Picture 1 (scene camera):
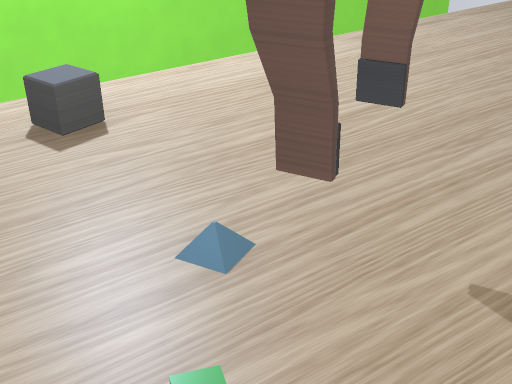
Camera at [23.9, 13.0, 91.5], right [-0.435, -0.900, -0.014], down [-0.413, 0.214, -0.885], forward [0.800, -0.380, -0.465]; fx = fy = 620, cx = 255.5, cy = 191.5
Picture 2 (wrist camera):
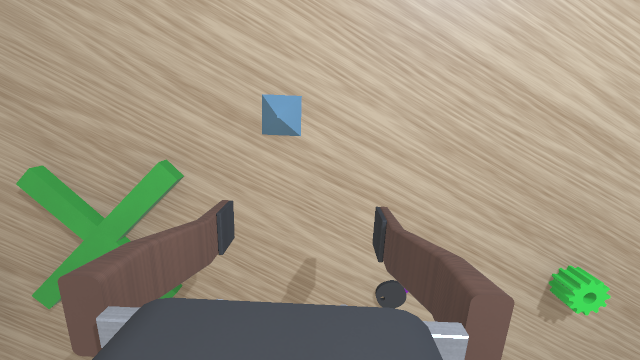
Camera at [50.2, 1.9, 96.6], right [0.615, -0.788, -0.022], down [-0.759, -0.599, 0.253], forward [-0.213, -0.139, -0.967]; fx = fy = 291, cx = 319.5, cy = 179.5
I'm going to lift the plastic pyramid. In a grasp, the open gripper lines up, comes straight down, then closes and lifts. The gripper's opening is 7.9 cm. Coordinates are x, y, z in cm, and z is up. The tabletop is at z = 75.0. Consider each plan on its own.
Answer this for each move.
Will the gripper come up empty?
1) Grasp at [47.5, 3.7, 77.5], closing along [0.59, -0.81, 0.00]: Yes
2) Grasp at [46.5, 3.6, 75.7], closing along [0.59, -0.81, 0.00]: Yes
